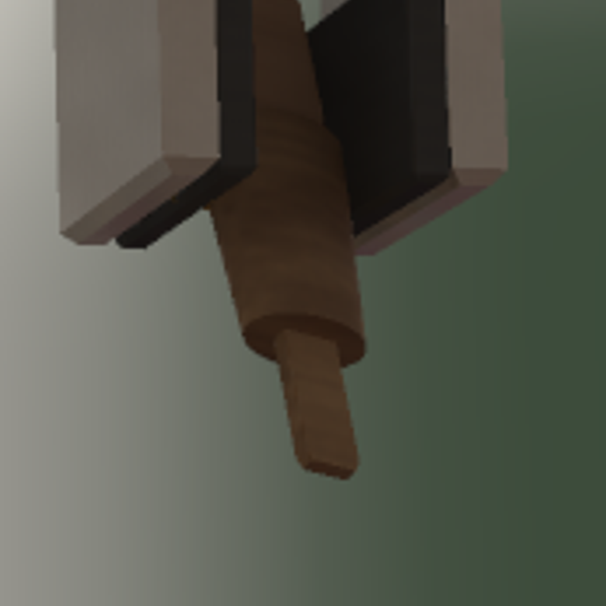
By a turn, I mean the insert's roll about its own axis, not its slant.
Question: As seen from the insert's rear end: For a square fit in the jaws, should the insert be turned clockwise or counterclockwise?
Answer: clockwise
